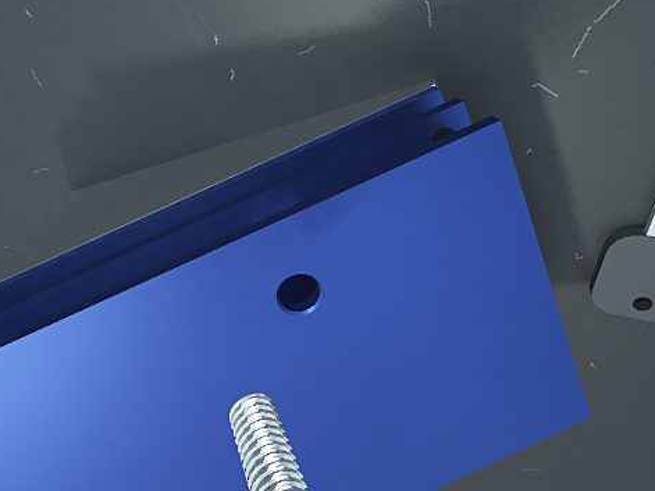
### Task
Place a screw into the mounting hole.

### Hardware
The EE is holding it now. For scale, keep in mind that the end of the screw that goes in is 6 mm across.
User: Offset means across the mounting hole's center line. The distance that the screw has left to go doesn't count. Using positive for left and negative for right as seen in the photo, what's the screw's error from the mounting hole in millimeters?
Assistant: +9.7 mm

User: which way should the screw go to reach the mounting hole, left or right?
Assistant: right

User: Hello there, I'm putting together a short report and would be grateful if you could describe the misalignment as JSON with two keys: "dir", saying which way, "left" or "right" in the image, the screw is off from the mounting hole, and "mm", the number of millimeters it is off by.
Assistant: {"dir": "left", "mm": 9.7}

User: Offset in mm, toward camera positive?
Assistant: -1.0 mm

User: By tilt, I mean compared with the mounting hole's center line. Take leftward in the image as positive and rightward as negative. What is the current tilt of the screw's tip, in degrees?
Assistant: 10°

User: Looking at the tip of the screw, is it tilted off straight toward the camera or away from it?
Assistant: Toward

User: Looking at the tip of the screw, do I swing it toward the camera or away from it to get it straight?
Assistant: Away
